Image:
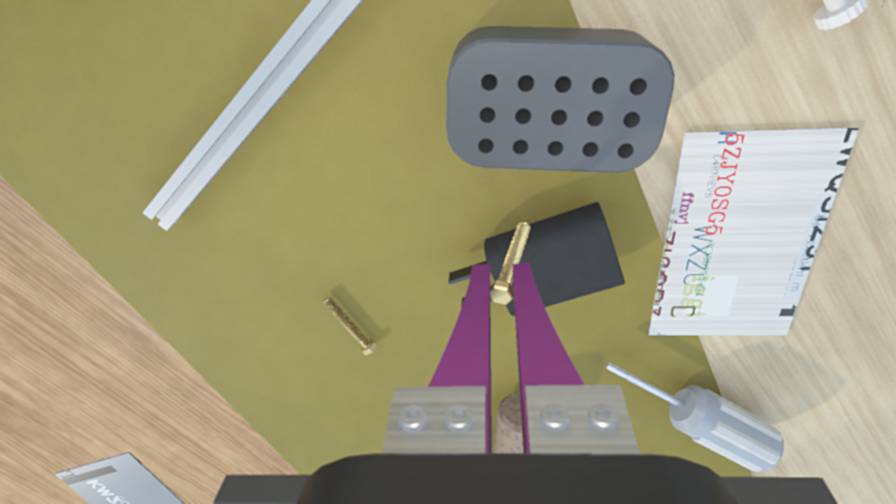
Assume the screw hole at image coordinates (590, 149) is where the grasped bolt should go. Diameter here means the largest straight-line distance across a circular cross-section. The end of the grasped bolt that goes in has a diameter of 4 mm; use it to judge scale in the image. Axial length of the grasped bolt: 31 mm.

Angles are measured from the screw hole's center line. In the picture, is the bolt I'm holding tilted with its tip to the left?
No
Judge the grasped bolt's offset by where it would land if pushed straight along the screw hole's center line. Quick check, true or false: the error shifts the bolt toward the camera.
False
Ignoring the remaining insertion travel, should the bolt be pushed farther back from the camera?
No.
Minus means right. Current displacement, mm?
25 mm
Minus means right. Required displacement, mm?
-25 mm
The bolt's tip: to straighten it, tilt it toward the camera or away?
Away, by 5°.
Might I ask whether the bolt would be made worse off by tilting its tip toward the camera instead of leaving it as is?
Yes
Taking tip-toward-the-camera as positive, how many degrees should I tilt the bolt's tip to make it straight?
-5 degrees
